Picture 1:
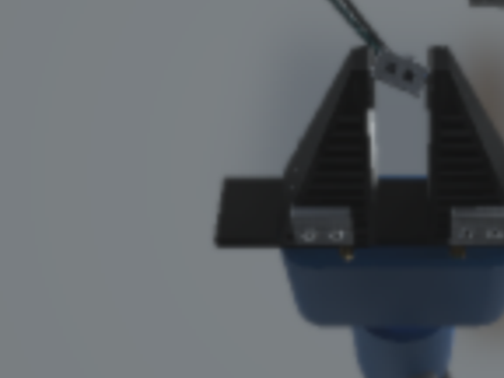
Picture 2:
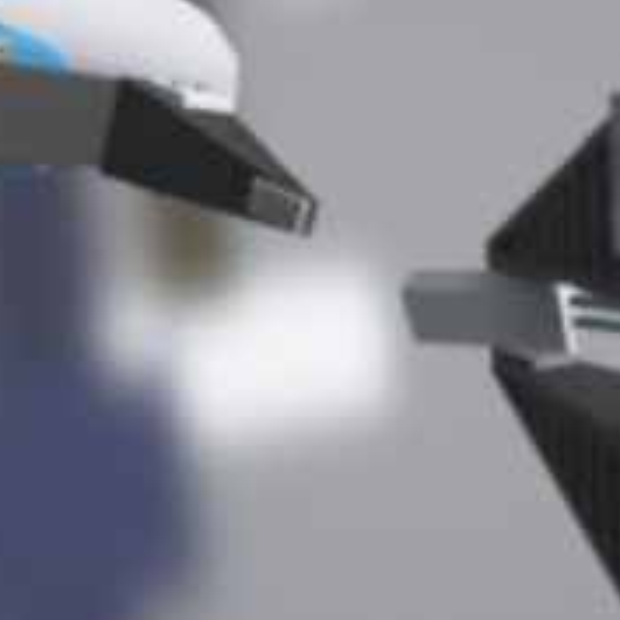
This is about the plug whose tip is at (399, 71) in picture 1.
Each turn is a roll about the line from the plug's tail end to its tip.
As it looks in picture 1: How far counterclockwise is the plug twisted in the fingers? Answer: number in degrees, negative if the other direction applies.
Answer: -24
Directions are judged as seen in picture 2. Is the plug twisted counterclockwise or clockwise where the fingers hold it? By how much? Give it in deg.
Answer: counterclockwise, 24°
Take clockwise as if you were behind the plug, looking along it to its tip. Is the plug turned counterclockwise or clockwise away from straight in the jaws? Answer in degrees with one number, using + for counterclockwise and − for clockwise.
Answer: 24
